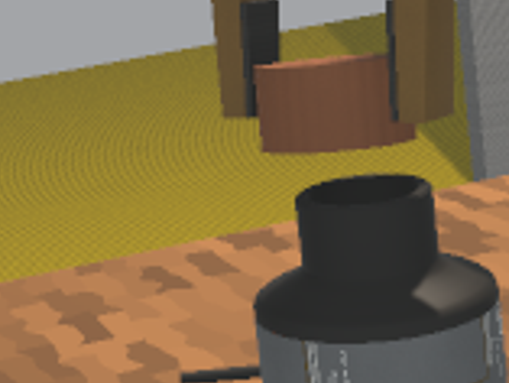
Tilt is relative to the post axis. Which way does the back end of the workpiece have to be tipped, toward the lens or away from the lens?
Toward the lens
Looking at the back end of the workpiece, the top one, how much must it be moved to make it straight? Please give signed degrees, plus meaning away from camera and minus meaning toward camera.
-7°
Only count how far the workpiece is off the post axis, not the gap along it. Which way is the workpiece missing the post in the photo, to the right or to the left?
It's missing it to the left.
